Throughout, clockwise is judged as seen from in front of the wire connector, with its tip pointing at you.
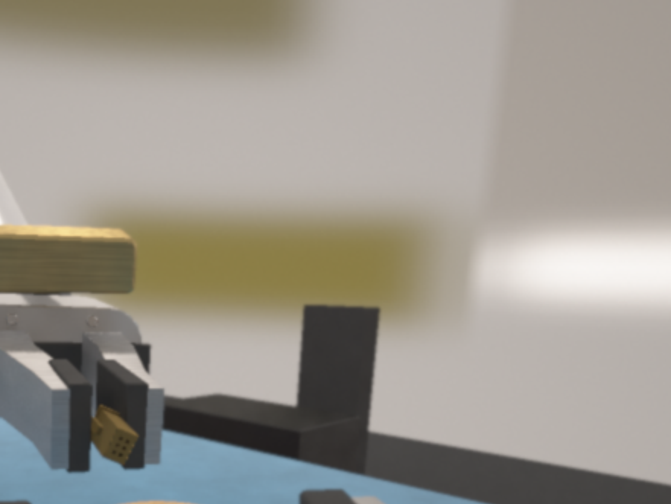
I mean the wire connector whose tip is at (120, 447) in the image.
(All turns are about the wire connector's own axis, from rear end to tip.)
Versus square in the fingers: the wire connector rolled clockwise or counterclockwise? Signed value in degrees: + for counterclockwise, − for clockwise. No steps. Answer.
-25
